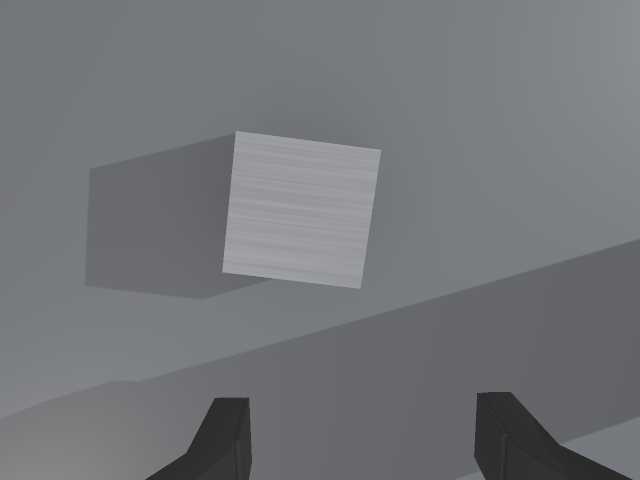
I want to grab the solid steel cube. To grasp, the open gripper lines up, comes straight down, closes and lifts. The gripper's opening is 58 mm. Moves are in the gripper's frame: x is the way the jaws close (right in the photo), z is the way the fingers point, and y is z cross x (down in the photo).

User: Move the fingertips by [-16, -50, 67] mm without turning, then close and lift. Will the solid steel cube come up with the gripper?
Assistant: Yes.
